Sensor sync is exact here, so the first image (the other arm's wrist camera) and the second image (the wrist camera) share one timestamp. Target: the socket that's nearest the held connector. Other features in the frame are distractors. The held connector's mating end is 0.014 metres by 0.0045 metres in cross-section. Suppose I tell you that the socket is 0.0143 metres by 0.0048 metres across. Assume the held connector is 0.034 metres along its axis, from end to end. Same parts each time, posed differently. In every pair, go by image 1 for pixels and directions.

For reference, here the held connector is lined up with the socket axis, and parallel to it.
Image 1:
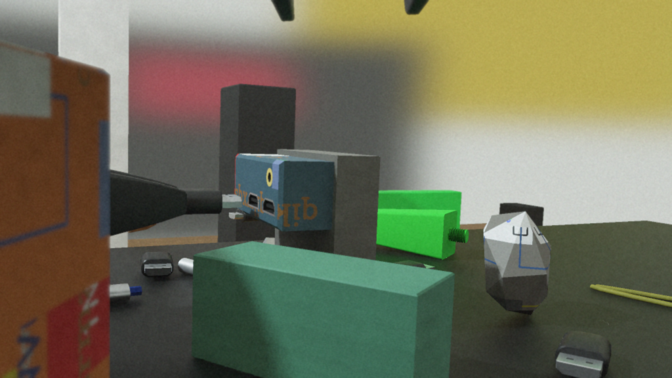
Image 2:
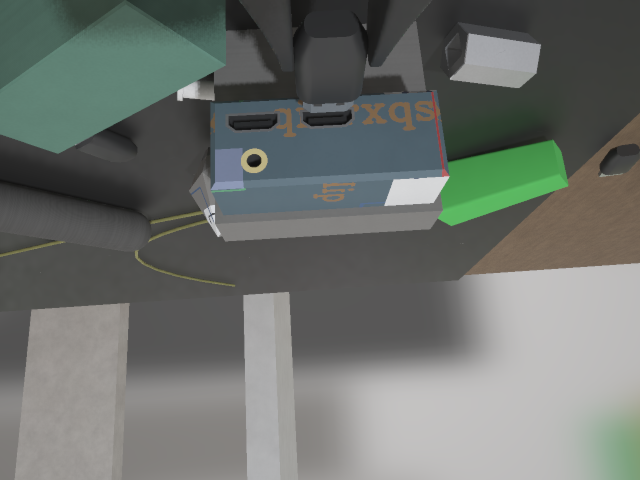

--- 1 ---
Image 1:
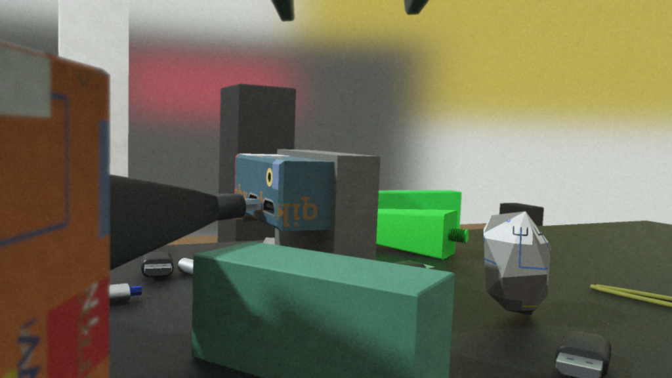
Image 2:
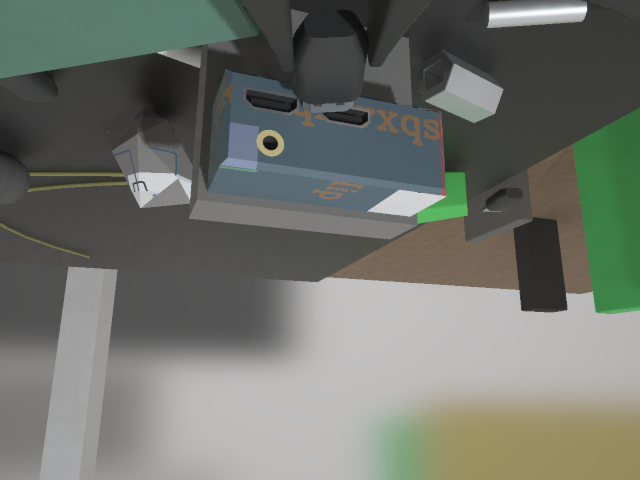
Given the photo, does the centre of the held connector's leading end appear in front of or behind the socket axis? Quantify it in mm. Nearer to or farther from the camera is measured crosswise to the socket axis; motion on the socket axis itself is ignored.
in front, 6.1 mm
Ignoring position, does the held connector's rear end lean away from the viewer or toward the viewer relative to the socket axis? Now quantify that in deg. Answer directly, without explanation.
toward, 20°
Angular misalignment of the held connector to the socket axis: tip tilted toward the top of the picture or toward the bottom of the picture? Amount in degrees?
up, 4°

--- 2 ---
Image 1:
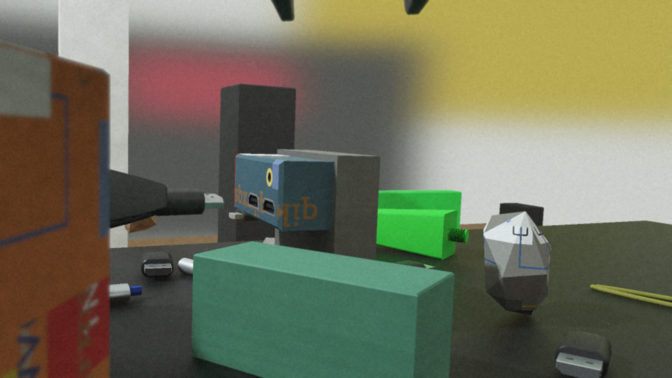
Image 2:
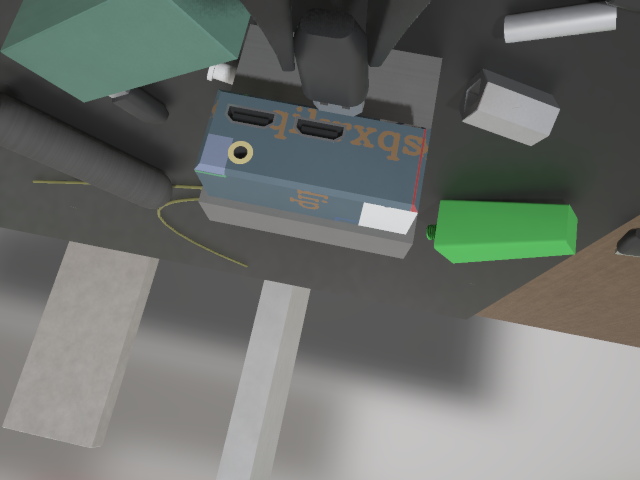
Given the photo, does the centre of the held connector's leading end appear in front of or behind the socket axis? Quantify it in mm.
behind, 5.1 mm
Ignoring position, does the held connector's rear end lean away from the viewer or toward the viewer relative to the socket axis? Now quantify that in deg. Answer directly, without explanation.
toward, 6°
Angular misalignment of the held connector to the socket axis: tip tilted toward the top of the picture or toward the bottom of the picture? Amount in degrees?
up, 1°

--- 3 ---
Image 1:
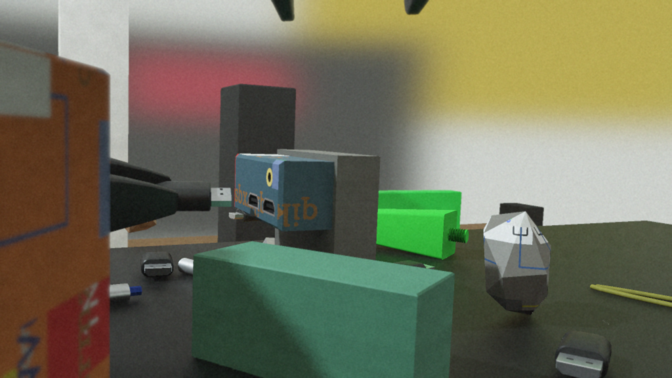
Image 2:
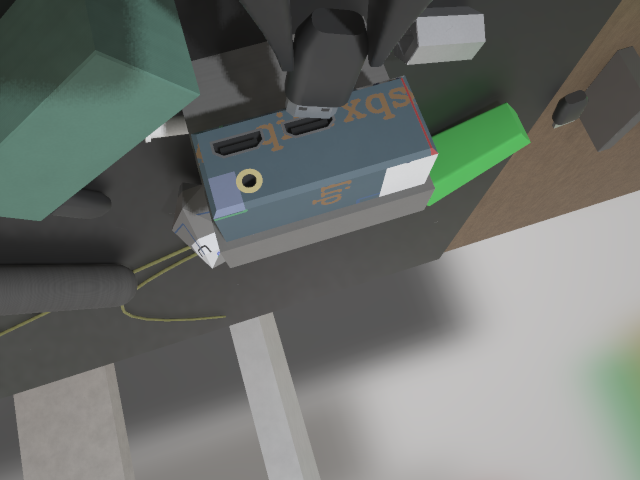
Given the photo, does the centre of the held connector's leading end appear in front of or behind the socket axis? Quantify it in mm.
in front, 0.2 mm
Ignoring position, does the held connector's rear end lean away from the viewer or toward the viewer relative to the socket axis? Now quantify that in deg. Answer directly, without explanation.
away, 12°
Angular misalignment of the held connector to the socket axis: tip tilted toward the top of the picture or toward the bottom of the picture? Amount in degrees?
down, 1°

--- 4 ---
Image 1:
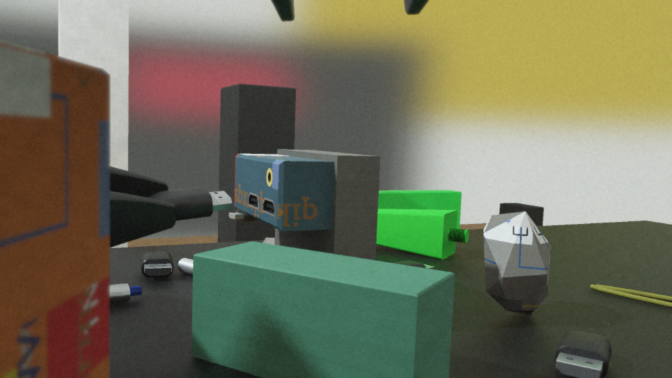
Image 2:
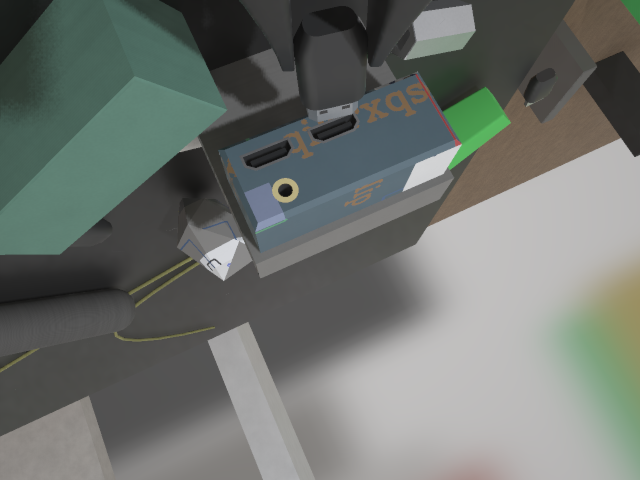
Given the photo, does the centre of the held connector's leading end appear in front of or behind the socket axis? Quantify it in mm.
in front, 2.1 mm
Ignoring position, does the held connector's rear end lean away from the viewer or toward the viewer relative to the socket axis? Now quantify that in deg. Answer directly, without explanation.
toward, 2°
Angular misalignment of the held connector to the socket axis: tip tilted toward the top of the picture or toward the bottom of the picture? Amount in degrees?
up, 6°

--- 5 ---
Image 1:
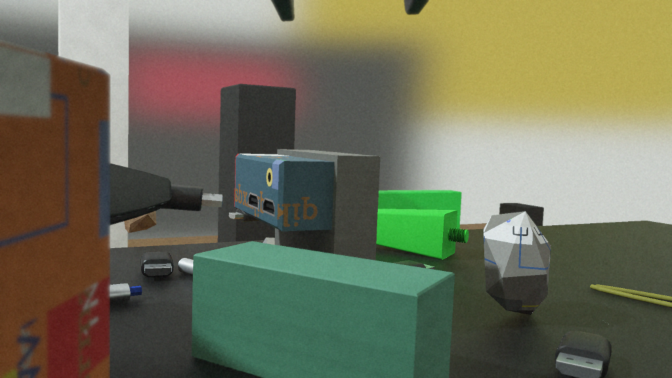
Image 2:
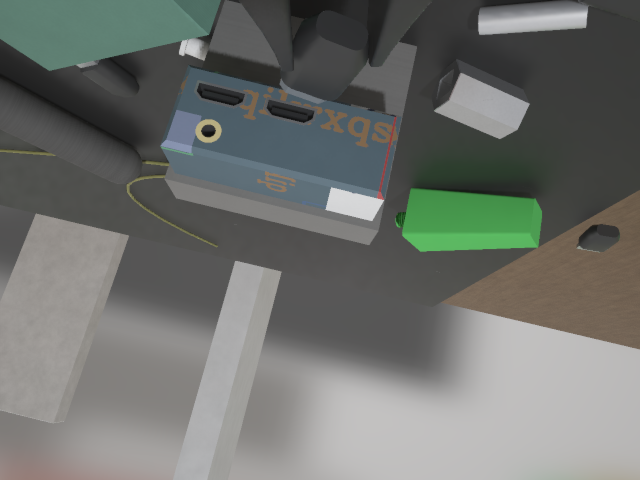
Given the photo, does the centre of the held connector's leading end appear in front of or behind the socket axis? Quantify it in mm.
behind, 3.7 mm
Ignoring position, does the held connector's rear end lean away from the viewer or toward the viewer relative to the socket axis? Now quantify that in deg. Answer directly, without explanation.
away, 13°
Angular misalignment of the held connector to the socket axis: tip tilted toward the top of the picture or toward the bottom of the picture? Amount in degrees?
down, 5°
